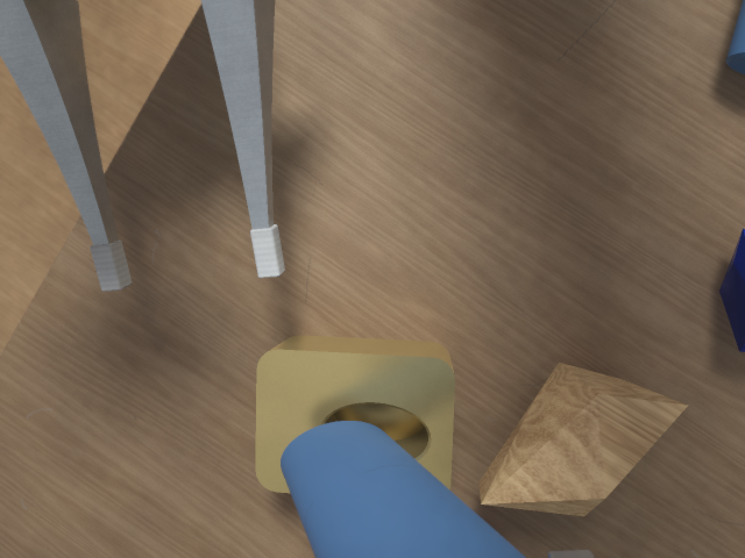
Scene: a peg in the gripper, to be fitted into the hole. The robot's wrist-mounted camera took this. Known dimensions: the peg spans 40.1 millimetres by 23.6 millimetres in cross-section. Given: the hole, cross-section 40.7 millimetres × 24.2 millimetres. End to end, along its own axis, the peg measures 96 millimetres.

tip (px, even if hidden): (336, 453)
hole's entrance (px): (374, 436)
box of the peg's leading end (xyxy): [283, 423, 385, 484]
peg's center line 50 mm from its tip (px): (383, 518)
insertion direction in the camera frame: [0.12, -0.07, 0.99]
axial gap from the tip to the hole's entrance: 13.5 mm
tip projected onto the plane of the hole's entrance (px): (342, 439)
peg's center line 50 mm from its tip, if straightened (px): (302, 530)

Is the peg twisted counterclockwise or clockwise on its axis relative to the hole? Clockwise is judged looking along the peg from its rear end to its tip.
counterclockwise

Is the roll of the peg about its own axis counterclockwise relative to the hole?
yes

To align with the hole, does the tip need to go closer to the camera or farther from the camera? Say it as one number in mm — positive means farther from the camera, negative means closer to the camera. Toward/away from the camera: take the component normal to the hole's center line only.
-5.6

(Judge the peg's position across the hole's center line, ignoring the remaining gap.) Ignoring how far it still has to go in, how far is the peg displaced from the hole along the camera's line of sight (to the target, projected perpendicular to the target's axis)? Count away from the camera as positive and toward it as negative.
+5.6 mm

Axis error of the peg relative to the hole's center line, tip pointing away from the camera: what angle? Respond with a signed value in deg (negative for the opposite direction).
11

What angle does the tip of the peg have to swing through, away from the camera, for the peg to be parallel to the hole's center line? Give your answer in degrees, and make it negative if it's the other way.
-11

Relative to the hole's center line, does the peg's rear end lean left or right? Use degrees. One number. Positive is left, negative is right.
-22
